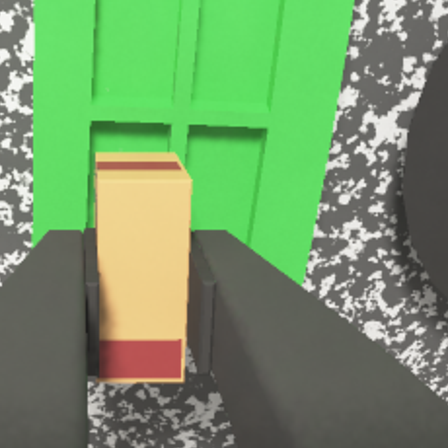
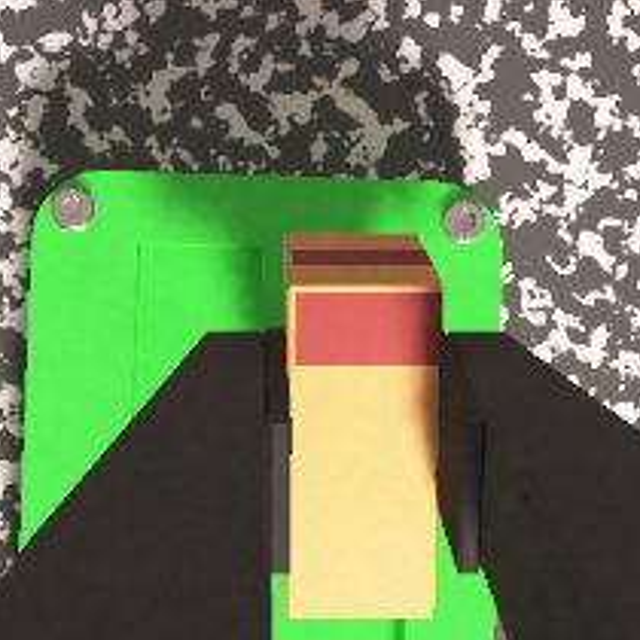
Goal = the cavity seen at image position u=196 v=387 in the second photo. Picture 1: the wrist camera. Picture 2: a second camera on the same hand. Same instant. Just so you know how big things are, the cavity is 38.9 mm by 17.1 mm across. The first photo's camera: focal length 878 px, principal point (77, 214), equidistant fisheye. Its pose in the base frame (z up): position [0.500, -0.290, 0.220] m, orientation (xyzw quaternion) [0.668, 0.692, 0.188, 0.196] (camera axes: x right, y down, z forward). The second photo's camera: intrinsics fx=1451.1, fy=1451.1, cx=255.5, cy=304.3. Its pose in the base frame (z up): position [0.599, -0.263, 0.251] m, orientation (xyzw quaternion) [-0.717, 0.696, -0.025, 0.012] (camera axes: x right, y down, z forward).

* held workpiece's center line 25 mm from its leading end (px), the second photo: (361, 450)
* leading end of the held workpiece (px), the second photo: (347, 381)
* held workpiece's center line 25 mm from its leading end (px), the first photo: (142, 282)
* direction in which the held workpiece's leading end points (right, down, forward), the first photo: [0.00, -0.25, 0.97]
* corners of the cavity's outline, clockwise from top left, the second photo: (137, 241), (263, 245), (255, 535), (127, 531)
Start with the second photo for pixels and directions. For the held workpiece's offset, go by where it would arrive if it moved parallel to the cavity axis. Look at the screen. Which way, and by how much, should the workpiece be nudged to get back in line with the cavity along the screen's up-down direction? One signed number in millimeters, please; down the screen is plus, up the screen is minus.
+1 mm
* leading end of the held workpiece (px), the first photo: (133, 243)
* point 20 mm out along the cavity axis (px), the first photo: (230, 256)
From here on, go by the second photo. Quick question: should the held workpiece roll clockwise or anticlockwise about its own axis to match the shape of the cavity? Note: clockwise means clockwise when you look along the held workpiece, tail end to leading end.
clockwise
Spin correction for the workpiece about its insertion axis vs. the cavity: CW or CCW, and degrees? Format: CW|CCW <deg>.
CW 2
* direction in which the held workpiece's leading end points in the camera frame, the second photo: [0.00, -0.25, 0.97]
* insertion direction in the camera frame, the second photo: [-0.02, 0.05, 1.00]
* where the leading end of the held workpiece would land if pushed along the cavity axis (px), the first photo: (131, 207)
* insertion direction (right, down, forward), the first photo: [0.02, -0.52, 0.85]
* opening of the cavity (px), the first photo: (218, 205)
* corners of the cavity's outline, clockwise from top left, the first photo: (188, 124), (268, 128), (244, 278), (172, 276)
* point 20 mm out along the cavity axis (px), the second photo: (192, 388)
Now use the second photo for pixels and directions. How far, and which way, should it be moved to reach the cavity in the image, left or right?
19 mm left
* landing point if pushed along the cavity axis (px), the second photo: (339, 381)
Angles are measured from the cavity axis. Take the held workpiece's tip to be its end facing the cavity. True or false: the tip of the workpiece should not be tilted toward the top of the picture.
True
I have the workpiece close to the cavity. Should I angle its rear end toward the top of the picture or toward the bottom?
Top
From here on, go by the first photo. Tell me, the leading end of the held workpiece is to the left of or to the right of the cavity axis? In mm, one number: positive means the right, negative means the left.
-19
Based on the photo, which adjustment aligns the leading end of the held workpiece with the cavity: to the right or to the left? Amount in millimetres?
right, 19 mm
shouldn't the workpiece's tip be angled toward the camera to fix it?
yes
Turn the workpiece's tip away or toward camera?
toward
